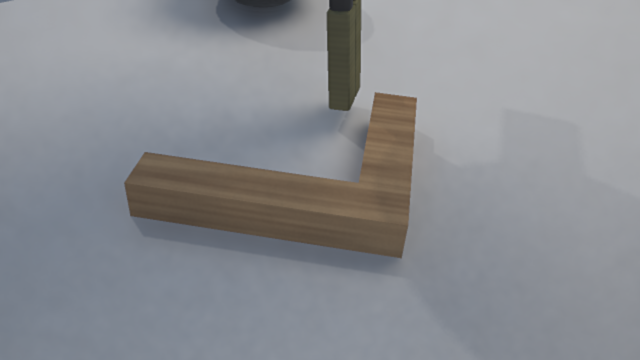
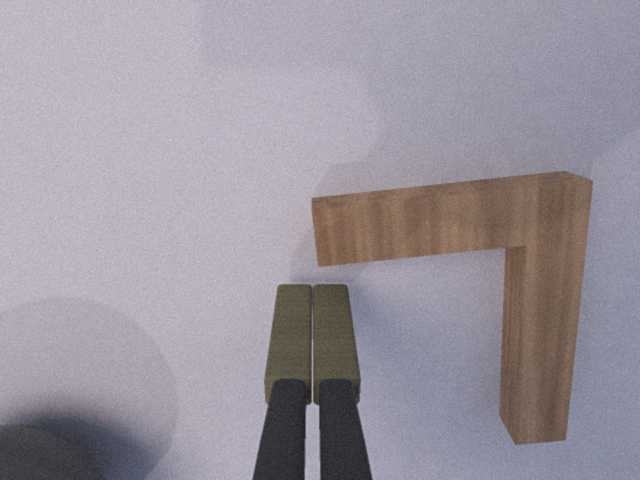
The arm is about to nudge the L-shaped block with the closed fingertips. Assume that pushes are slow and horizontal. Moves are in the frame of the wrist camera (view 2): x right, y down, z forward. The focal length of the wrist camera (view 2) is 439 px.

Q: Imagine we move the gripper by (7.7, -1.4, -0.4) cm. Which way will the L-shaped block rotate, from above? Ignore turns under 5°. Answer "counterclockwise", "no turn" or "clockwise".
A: clockwise

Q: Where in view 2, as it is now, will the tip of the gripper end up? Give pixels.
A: (590, 246)

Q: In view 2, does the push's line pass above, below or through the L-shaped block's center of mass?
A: Above it
